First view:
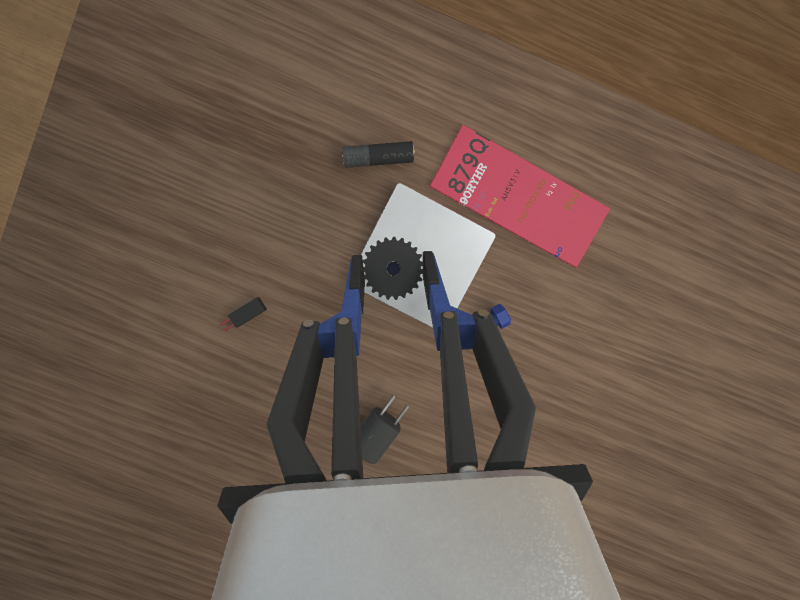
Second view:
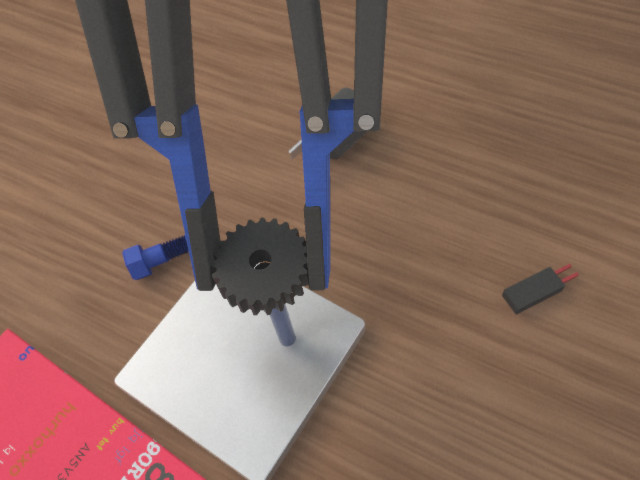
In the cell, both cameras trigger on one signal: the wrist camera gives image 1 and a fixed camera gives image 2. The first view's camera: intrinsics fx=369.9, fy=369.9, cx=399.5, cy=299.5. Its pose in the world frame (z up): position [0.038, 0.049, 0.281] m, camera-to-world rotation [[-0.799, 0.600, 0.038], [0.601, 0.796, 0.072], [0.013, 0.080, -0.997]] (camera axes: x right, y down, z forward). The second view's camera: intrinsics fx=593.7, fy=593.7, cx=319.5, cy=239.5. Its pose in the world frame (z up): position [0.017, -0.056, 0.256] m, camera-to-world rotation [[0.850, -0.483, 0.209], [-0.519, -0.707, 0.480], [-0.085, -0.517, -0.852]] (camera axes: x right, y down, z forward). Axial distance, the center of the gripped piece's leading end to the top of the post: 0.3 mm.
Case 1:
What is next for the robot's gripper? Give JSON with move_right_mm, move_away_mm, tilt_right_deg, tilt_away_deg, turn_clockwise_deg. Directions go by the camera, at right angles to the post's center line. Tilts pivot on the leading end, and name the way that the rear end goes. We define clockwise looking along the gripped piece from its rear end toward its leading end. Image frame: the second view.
{"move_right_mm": -0.1, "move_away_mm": 0.0, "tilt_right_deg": 0, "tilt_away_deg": 0, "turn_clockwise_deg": 0}
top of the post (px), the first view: (393, 268)
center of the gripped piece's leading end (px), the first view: (393, 268)
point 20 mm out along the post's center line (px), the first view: (393, 268)
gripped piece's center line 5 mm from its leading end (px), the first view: (393, 268)
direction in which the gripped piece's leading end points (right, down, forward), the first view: [-0.01, -0.08, 1.00]
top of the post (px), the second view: (264, 271)
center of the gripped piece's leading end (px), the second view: (264, 271)
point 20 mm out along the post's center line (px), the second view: (253, 242)
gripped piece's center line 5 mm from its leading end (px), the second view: (261, 264)
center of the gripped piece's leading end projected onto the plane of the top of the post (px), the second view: (264, 271)
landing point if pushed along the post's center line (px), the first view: (393, 268)
